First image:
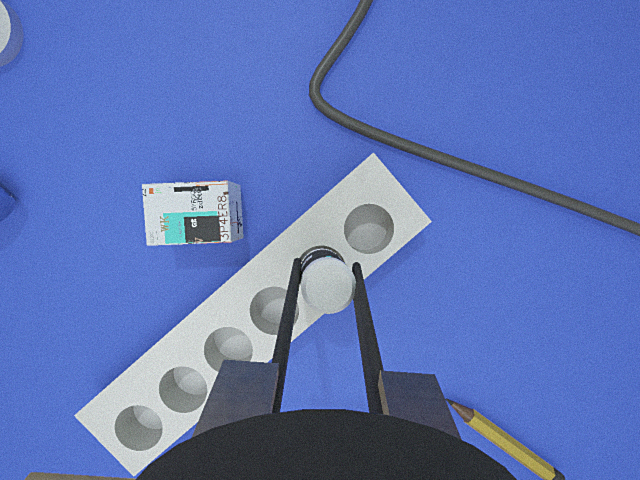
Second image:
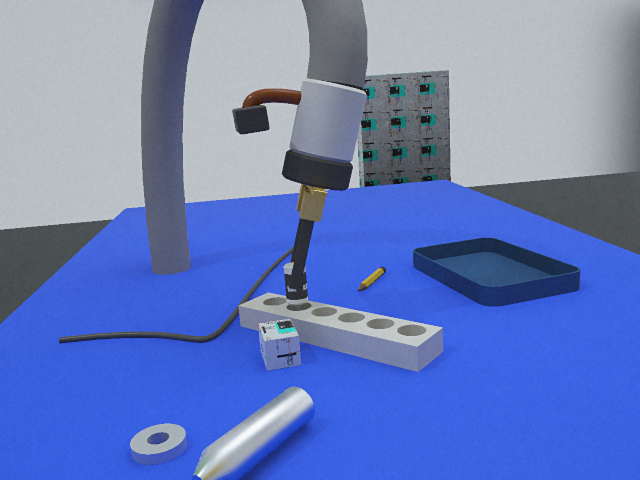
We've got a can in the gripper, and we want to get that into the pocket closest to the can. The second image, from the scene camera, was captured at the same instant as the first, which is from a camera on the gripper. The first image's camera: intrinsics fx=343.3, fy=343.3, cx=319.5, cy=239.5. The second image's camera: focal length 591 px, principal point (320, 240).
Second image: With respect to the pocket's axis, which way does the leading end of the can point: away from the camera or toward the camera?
toward
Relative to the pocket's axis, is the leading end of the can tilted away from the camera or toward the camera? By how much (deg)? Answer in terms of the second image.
toward, 4°
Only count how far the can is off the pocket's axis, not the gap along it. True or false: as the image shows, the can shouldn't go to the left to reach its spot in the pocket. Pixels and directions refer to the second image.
True
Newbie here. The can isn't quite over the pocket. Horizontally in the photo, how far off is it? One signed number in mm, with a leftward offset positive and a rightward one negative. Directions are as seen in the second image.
+1.1 mm
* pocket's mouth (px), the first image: (321, 270)
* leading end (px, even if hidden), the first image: (321, 269)
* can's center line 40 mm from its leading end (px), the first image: (328, 286)
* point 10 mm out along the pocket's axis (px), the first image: (321, 273)
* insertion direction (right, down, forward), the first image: [0.00, -0.08, 1.00]
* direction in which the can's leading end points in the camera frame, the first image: [-0.07, -0.09, 0.99]
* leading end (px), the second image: (297, 302)
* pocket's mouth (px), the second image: (298, 306)
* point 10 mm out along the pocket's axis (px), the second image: (298, 297)
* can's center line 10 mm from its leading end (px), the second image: (296, 293)
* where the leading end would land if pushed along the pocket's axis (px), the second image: (297, 306)
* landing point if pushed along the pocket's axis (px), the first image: (321, 268)
